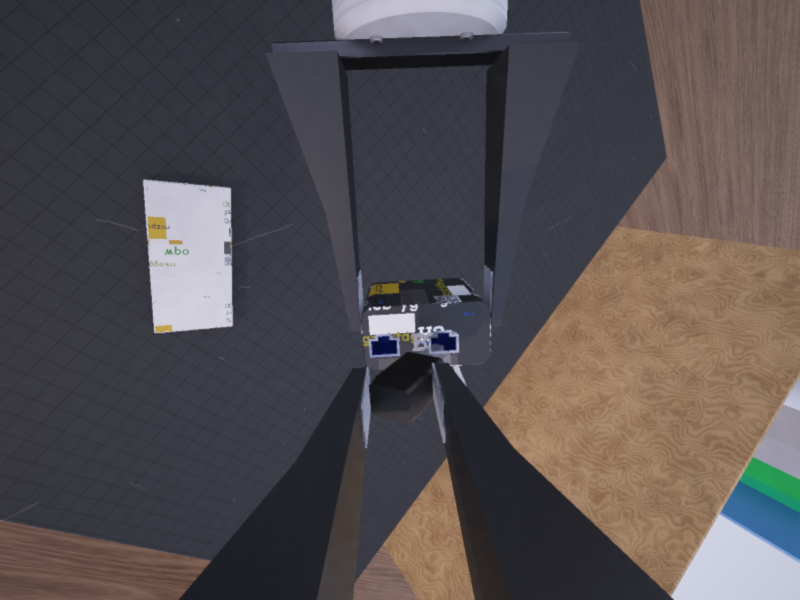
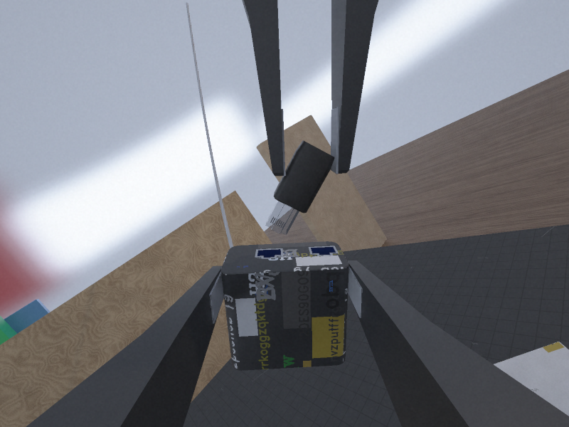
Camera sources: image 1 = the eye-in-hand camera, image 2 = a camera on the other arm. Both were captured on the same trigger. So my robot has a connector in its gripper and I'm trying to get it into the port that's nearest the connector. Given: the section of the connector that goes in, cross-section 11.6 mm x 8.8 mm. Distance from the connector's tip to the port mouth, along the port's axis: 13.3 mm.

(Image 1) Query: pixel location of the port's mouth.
[443, 344]
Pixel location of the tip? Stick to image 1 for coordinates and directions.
[438, 355]
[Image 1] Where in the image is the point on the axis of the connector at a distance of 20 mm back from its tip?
[419, 374]
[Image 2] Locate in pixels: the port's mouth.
[269, 252]
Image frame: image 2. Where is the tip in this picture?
[276, 228]
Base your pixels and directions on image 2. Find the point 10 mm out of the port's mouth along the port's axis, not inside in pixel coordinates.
[268, 234]
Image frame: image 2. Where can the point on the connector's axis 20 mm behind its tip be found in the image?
[294, 194]
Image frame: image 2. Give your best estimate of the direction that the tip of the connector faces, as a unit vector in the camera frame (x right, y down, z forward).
[-0.46, 0.85, 0.26]
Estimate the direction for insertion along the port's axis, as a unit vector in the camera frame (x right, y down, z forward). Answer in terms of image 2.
[0.04, 0.96, 0.29]
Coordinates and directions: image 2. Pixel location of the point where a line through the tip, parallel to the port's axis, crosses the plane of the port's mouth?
[277, 252]
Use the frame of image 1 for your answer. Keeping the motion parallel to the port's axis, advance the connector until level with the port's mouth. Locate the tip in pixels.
[435, 344]
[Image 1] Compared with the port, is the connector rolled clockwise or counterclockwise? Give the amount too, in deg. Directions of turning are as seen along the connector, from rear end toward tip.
2° clockwise
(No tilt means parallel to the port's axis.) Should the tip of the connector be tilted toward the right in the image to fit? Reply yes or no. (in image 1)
no
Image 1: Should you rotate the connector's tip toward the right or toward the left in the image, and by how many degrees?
Toward the left, 28°
